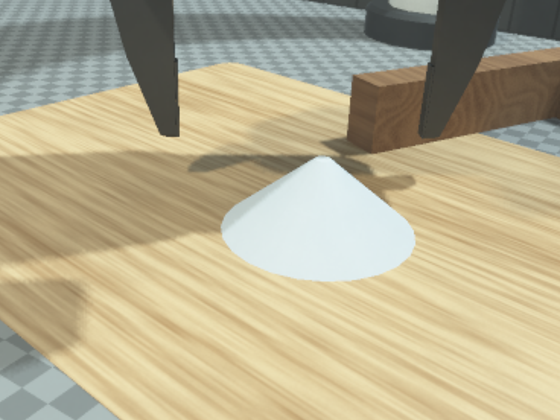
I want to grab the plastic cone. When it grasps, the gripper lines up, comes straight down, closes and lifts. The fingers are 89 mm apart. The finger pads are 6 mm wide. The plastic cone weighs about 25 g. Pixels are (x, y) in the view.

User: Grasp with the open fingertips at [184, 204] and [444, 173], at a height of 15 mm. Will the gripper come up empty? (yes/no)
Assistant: yes
